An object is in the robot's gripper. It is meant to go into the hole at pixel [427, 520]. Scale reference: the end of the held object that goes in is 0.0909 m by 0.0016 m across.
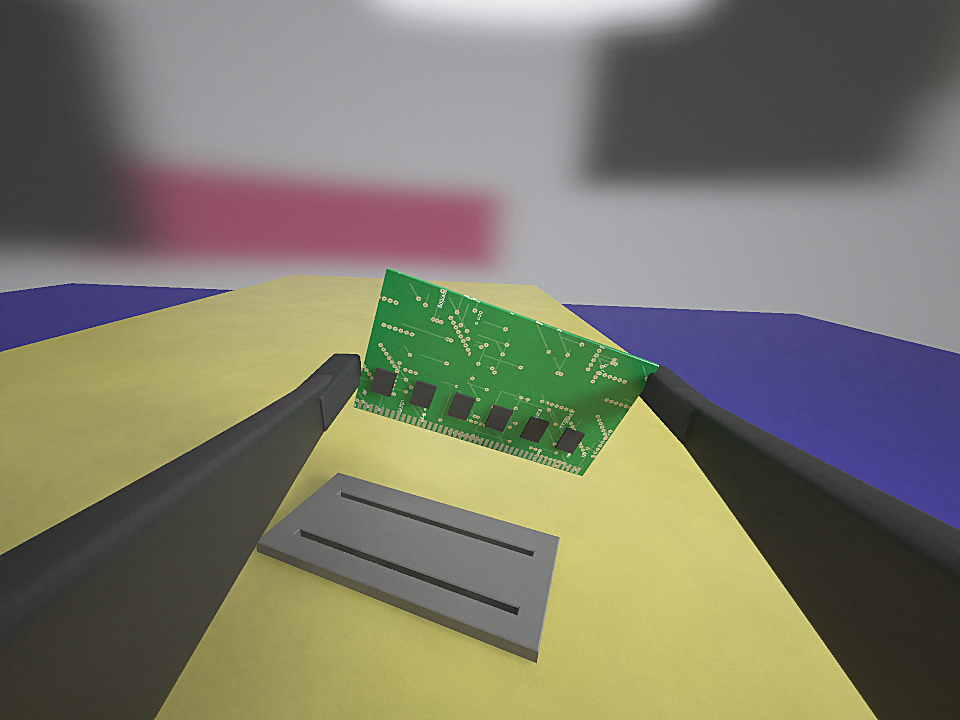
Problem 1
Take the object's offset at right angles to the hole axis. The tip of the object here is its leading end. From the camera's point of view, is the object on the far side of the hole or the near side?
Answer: The near side
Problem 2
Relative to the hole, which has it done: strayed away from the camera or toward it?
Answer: toward
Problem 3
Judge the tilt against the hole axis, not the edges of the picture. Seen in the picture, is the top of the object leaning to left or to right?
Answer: right
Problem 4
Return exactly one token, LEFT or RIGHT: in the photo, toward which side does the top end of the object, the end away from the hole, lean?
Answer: RIGHT
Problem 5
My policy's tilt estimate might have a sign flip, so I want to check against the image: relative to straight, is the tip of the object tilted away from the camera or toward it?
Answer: The tip is tilted away from the camera.
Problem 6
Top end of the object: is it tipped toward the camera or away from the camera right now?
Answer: toward
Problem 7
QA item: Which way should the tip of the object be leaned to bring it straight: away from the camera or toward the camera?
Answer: The tip should be leaned 12° toward the camera.
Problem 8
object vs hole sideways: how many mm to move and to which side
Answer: 17.2 mm, left
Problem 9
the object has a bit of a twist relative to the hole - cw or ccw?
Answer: ccw
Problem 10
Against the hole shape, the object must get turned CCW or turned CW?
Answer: CW
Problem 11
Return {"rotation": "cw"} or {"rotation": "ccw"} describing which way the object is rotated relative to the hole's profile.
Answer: {"rotation": "ccw"}
